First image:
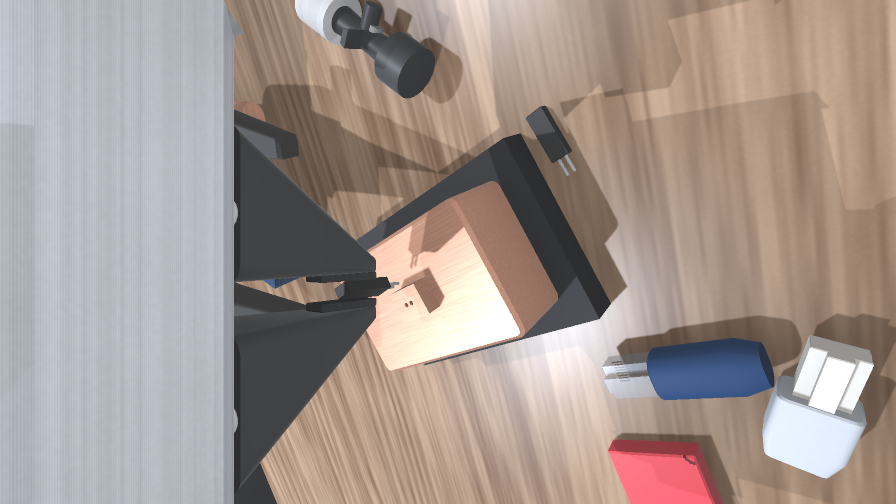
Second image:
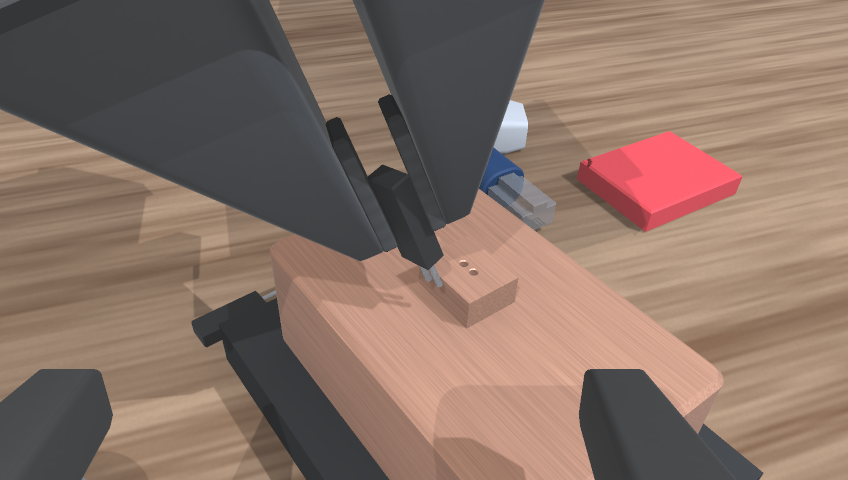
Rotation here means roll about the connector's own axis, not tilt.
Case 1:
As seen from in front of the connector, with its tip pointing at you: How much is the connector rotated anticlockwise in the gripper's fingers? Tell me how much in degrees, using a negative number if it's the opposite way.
-29
